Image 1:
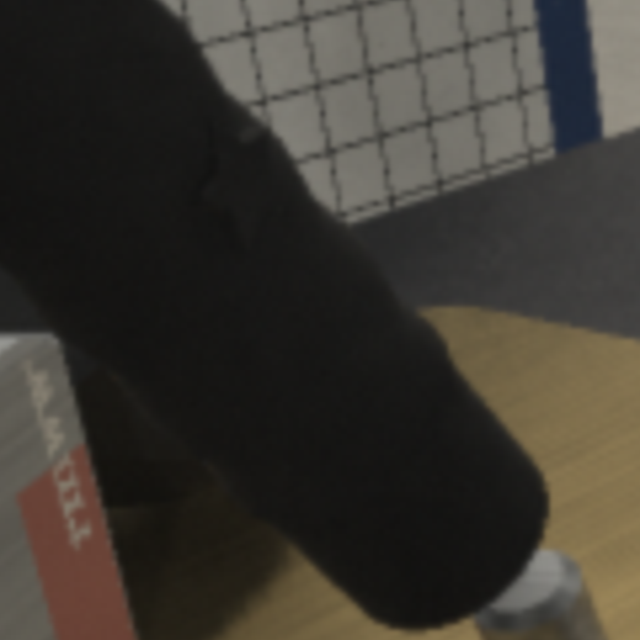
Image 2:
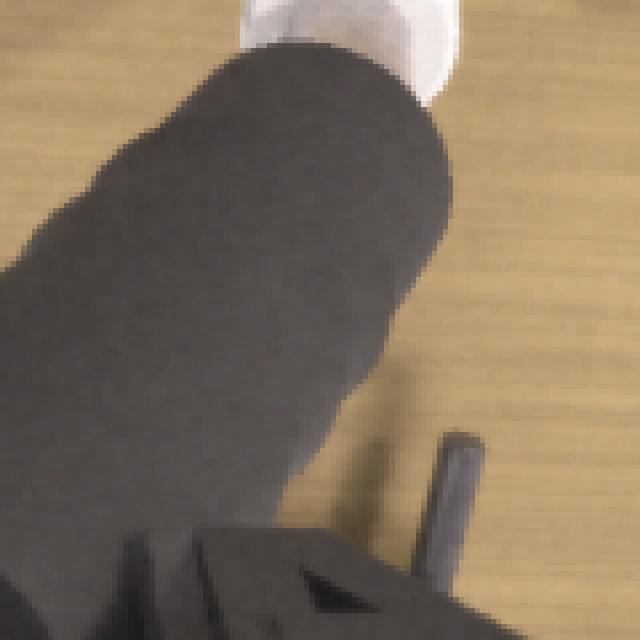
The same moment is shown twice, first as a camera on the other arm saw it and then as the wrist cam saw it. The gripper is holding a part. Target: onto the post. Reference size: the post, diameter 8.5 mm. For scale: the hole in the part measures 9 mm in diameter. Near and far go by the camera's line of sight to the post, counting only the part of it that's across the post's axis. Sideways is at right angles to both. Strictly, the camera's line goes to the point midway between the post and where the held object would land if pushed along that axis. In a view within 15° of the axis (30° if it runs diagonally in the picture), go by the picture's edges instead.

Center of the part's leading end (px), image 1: [447, 535]
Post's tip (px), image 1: [520, 579]
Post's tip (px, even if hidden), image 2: [342, 186]
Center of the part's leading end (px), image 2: [312, 173]
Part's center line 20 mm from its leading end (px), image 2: [197, 314]
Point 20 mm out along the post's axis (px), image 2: [336, 352]
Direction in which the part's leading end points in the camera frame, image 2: [0.44, -0.30, 0.85]
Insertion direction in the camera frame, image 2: [0.19, -0.37, 0.91]
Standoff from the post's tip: 5.3 mm
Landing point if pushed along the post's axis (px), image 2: [314, 135]
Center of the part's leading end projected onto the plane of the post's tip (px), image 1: [471, 588]

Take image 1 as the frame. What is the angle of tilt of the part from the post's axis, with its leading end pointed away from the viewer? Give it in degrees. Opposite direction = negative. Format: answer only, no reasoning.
+8.1

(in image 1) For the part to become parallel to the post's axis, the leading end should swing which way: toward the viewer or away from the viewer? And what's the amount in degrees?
8.1° toward

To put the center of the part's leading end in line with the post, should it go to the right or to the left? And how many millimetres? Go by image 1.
3.4 mm right

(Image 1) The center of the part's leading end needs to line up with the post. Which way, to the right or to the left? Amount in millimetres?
3.4 mm right

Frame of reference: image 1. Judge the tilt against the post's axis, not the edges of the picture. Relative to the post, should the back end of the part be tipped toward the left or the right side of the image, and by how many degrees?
Toward the right side, 12.9 degrees

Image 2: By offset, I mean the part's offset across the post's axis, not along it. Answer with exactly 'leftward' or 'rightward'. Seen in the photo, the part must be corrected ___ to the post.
rightward

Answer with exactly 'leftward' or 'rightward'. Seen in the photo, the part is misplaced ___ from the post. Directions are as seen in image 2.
leftward

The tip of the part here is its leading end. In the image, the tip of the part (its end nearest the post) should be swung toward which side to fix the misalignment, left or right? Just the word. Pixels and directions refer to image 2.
left

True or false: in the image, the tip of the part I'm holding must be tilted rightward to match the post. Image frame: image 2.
False
